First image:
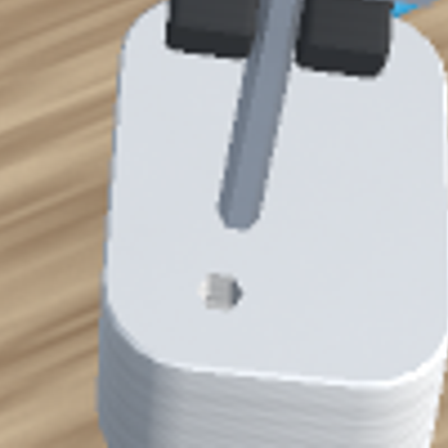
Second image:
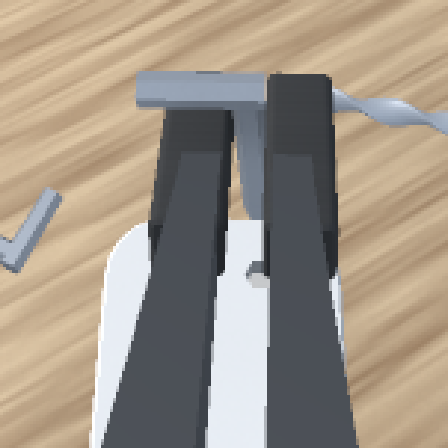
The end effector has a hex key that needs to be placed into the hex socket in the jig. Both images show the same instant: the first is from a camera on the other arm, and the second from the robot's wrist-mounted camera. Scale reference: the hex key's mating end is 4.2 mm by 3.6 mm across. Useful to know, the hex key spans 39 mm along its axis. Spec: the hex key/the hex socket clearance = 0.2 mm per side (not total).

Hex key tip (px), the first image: x=237, y=215
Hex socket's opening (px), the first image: x=220, y=292
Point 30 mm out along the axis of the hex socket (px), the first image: x=235, y=115
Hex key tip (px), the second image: x=258, y=207
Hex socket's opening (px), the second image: x=260, y=274
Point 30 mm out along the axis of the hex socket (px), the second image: x=268, y=187
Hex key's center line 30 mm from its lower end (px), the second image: x=249, y=115
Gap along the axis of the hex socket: 18 mm
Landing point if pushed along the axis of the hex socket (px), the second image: x=254, y=256
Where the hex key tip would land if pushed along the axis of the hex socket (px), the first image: x=228, y=316

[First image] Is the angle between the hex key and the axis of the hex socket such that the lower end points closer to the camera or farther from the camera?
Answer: Closer

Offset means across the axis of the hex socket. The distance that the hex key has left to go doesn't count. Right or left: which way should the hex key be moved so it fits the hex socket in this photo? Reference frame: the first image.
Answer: left

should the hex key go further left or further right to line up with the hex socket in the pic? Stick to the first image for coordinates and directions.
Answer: further left

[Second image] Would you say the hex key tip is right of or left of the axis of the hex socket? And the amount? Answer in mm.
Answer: Left, 1 mm

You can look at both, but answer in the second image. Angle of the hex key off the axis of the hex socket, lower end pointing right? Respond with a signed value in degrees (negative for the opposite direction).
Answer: +4

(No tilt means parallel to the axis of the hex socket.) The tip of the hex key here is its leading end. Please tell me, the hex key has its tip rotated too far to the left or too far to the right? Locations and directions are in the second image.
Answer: Too far to the right.
